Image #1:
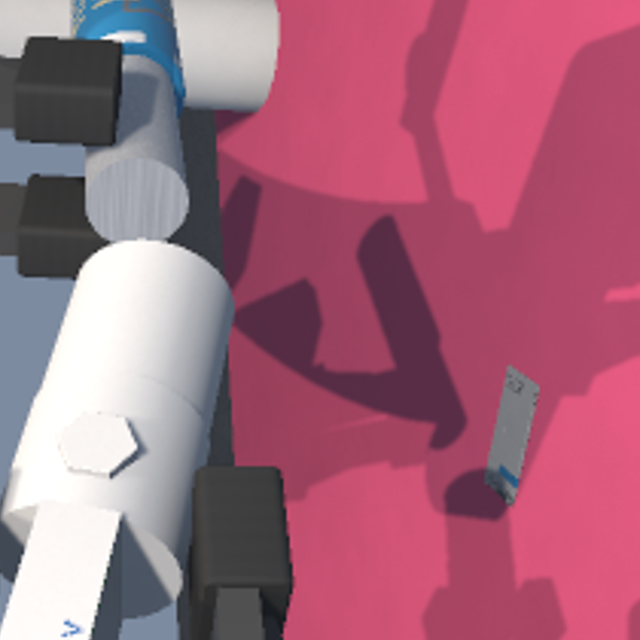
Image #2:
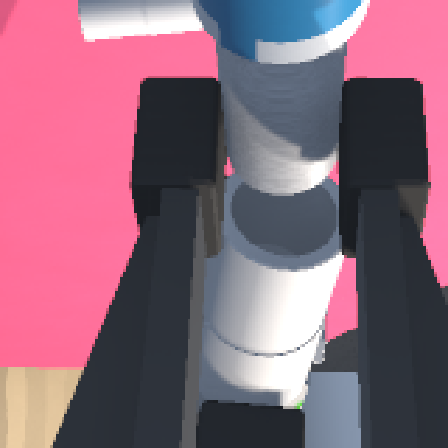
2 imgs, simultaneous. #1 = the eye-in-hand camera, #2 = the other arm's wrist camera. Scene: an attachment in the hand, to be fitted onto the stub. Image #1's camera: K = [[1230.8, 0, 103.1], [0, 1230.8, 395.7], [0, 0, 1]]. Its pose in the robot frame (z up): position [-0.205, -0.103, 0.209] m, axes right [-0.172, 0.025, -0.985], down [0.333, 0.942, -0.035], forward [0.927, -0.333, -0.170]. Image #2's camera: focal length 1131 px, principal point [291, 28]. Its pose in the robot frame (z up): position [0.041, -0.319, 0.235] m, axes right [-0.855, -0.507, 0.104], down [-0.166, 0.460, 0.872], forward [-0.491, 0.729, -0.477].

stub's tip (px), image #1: [136, 203]
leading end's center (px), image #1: [154, 299]
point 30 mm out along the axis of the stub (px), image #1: [145, 318]
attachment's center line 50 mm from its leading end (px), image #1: [73, 603]
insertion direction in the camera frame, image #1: [-0.02, -0.64, 0.77]
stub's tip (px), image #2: [282, 143]
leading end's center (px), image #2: [284, 211]
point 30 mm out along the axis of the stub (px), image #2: [283, 230]
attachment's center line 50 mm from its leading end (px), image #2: [243, 372]
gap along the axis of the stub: 25.8 mm
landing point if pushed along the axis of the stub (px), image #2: [284, 133]
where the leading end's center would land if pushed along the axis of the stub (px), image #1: [146, 202]

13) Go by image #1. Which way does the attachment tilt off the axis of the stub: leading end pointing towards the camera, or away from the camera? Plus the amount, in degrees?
towards, 8°

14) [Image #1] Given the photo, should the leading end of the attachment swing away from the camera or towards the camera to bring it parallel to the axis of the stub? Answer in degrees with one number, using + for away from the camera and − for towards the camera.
8

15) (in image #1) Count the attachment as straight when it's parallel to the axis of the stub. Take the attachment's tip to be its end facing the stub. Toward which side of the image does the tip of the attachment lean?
Right

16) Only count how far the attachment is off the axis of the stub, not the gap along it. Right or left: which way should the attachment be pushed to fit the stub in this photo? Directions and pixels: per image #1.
It should be pushed to the left.

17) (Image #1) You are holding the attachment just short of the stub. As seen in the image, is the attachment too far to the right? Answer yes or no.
Yes
